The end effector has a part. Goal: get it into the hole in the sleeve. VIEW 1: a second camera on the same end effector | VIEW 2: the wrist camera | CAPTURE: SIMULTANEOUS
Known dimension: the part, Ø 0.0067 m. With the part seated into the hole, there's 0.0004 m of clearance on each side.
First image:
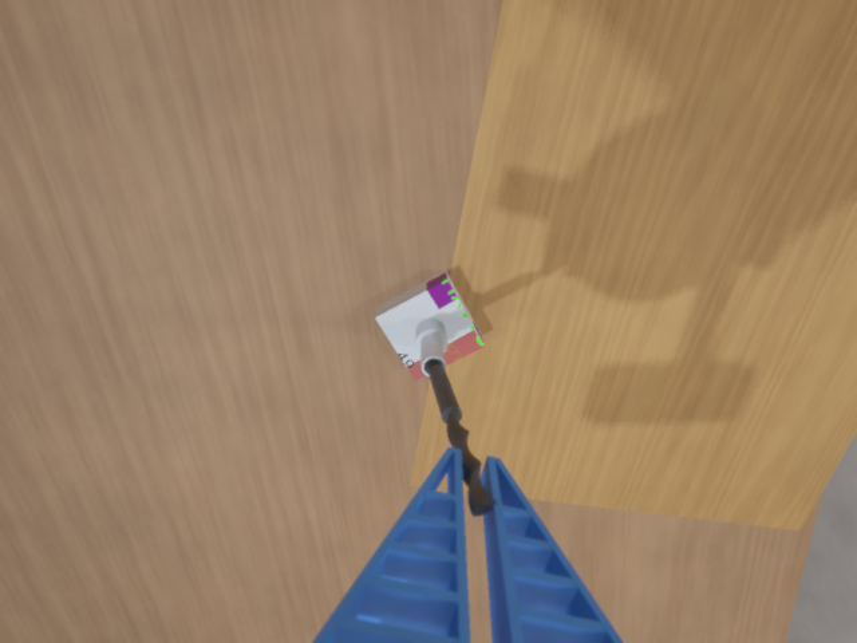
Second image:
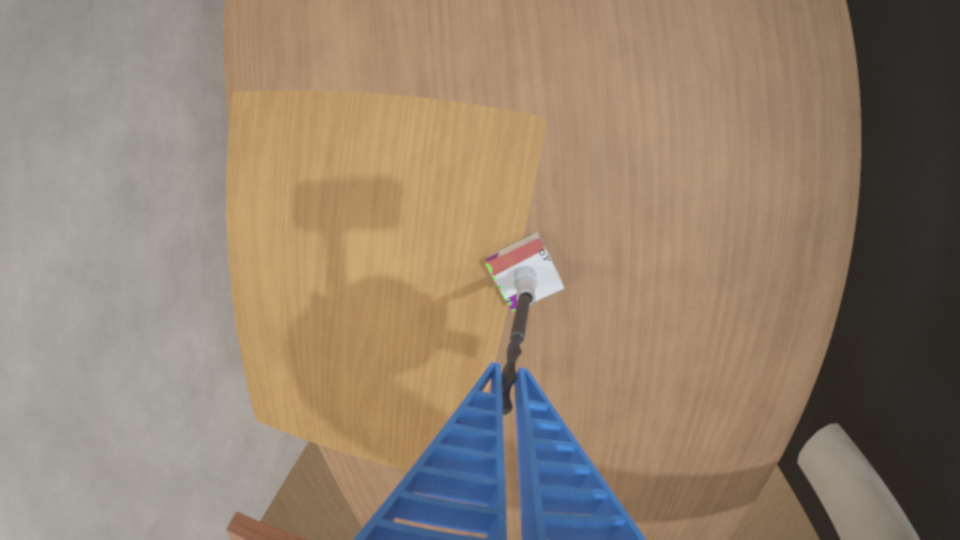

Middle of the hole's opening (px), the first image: (433, 367)
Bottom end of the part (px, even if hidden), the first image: (436, 371)
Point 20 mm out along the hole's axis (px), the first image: (435, 392)
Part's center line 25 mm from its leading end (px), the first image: (446, 399)
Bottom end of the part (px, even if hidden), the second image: (524, 299)
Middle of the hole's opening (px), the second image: (526, 298)
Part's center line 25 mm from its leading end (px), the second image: (519, 324)
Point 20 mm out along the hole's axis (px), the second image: (527, 314)
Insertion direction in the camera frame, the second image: [0.09, -0.35, 0.93]
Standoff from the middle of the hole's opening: 3 mm
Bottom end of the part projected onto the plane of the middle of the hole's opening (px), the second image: (524, 297)
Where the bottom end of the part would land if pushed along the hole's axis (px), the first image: (436, 368)

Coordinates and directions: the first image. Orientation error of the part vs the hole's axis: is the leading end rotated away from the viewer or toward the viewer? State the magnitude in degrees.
4.1° away

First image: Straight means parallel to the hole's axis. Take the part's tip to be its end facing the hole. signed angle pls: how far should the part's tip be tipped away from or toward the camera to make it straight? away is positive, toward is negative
-4.1°

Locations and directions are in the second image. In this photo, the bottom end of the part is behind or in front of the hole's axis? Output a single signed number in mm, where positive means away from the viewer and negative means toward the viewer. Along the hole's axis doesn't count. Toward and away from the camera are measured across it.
-1
